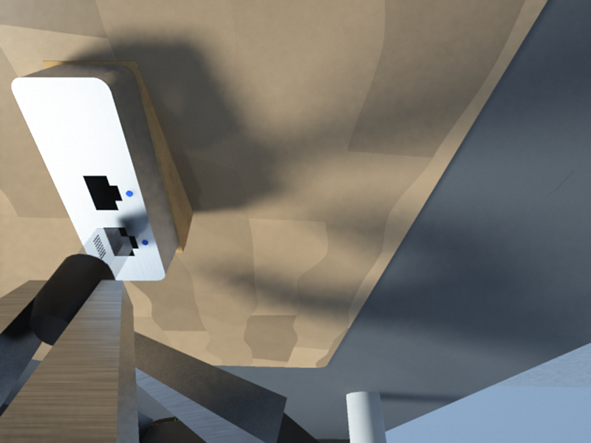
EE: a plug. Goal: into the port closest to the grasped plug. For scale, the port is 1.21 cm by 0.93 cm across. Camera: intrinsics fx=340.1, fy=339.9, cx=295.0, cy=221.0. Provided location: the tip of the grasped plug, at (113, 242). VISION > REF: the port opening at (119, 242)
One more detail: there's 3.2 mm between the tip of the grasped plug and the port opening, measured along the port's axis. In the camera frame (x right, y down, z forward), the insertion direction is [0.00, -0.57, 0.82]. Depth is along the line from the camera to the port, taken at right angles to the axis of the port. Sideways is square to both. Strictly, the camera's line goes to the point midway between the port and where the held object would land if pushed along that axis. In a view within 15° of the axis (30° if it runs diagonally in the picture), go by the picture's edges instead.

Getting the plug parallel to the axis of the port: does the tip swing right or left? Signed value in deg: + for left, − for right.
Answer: -1
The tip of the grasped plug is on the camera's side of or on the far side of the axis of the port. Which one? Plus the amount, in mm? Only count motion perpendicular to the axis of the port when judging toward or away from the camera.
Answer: camera's side, 2 mm
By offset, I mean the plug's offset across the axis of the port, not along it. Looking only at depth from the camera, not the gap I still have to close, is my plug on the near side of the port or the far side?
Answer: It's on the near side.
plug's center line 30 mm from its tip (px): (63, 317)
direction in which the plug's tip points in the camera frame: [-0.03, -0.57, 0.82]
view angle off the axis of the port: 46°
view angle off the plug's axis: 45°
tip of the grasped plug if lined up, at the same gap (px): (115, 248)
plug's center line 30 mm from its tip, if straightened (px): (60, 317)
